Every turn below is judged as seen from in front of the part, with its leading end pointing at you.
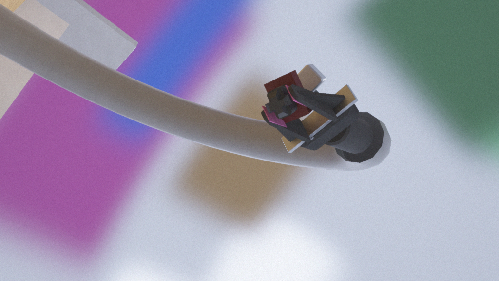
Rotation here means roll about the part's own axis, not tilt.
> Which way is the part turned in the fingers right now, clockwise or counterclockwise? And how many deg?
16° clockwise
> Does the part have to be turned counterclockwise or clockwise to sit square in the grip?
counterclockwise
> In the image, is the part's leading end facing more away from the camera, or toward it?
toward
